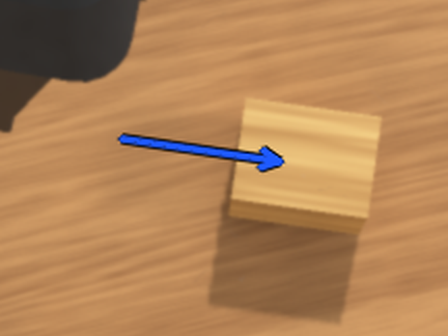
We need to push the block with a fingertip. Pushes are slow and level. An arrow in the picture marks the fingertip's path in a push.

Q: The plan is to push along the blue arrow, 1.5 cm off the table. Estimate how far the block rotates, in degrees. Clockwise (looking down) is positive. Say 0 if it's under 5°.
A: 0
